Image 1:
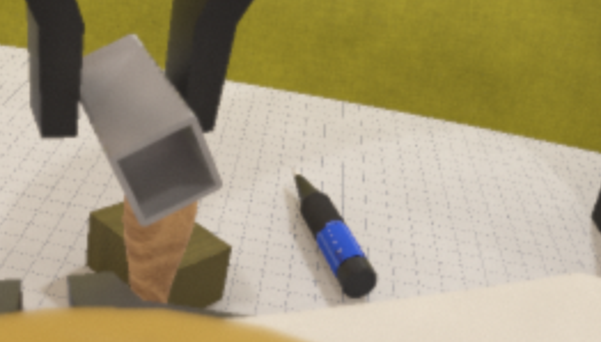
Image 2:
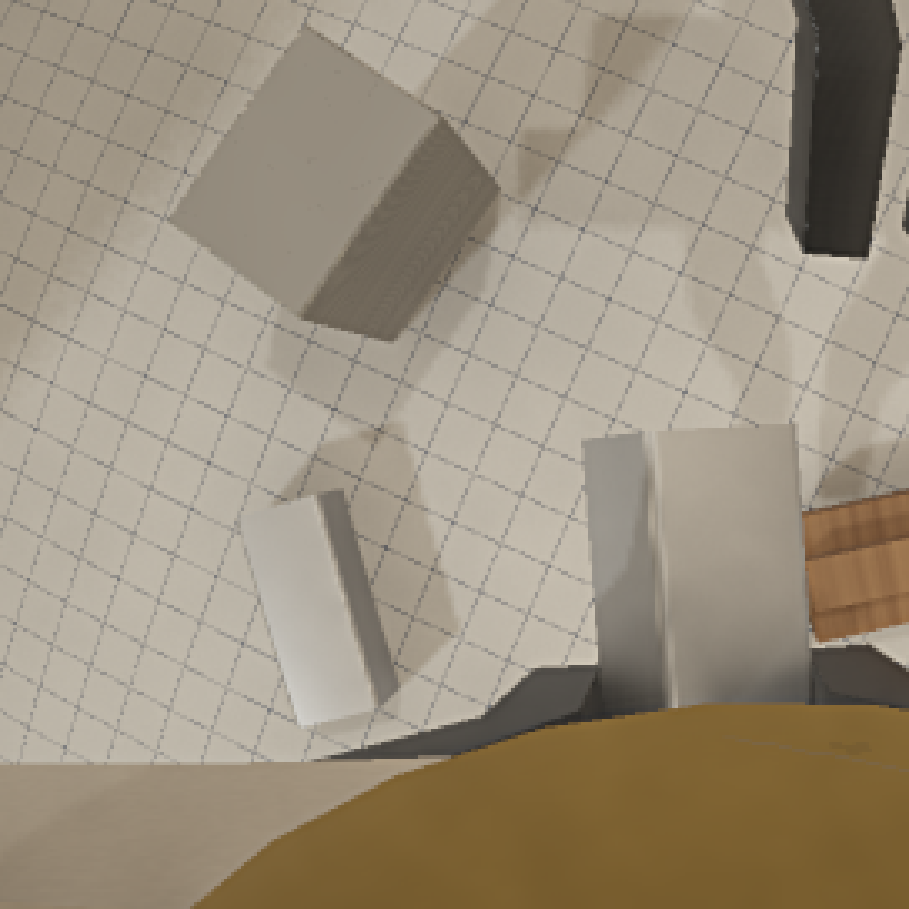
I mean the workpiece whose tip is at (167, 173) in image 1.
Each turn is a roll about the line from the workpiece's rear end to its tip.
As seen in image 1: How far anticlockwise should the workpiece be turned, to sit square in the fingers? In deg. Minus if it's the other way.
-28

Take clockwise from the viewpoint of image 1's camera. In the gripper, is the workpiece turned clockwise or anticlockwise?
Anticlockwise

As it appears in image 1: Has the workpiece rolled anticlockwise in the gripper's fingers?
Yes
